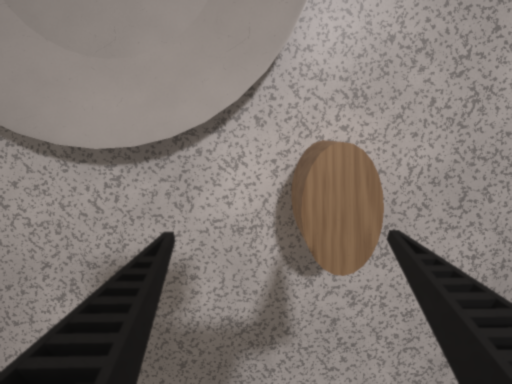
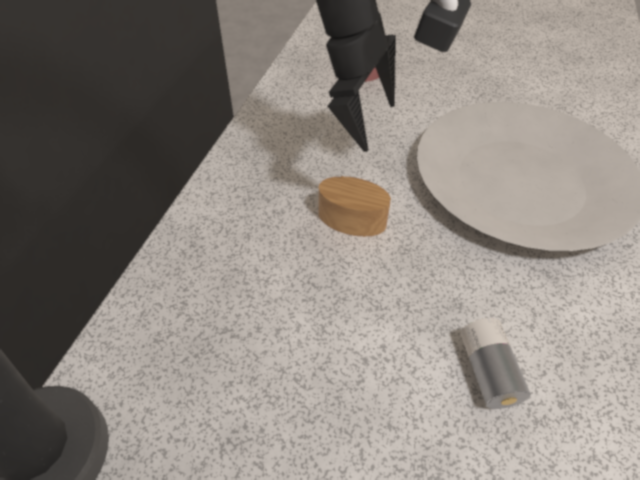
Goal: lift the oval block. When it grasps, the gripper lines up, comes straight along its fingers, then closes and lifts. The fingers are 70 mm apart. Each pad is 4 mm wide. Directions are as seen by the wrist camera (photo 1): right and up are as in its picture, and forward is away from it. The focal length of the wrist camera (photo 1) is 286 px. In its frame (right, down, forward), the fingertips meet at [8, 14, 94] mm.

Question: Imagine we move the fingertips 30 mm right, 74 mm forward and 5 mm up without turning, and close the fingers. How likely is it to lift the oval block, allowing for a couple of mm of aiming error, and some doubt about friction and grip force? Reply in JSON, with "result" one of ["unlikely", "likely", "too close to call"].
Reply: {"result": "likely"}
